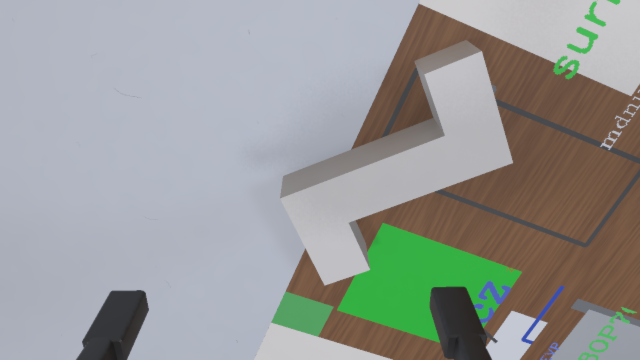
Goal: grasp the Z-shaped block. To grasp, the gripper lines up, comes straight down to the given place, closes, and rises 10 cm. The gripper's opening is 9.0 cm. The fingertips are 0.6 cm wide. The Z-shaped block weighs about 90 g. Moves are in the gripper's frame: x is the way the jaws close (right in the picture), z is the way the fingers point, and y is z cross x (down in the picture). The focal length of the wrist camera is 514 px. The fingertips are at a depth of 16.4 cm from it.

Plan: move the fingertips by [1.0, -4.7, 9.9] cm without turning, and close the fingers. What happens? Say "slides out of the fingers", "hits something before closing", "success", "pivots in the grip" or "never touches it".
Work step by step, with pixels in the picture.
Open fingertips: [219, 75] and [418, 73]
Their height above the table: 0.7 cm
Way in: a finger hits the Z-shaped block at [449, 92].
Answer: hits something before closing
